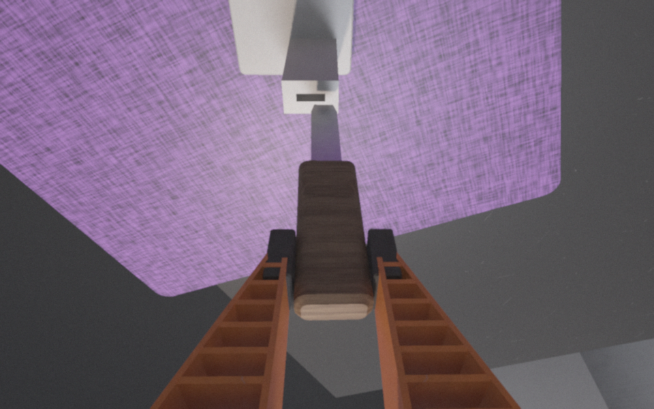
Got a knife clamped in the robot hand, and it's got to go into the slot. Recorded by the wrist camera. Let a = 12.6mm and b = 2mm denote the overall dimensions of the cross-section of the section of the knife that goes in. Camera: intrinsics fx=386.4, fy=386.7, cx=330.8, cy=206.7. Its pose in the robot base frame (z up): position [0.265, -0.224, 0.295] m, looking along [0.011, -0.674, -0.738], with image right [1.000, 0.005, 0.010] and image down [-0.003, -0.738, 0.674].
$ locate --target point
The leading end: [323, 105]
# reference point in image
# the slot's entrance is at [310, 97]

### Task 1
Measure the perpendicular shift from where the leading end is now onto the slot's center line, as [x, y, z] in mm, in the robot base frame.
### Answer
[-6.6, 1.0, 0.0]

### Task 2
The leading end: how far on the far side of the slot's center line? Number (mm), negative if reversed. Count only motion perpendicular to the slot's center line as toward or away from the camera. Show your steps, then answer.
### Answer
Leading end at [323, 105], slot at [310, 97]
Gap along the axis ≈ 6.3 mm
Pushed straight in, it lands at [323, 99]
Its miss has a component of 1.3 px away from the camera
Scale that way ≈ 1.82 px/mm
Offset = 1.3 / 1.82 = 0.7 mm
Final answer: 0.7

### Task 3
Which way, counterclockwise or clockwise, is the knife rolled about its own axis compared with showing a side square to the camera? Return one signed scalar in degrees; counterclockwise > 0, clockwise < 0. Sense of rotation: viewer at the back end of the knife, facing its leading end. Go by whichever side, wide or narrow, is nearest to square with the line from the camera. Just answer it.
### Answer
-4

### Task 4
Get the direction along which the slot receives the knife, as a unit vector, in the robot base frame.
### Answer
[0.00, 0.00, -1.00]

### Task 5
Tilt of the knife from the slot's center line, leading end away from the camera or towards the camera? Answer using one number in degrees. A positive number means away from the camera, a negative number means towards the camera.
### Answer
-1

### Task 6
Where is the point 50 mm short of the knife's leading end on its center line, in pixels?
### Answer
[326, 166]

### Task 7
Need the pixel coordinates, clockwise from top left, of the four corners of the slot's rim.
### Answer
[295, 93], [325, 93], [325, 101], [296, 101]

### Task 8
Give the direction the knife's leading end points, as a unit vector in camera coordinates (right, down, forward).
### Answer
[-0.04, -0.69, 0.73]

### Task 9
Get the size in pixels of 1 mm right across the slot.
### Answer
2.0

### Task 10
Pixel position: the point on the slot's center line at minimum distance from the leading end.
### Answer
[310, 103]
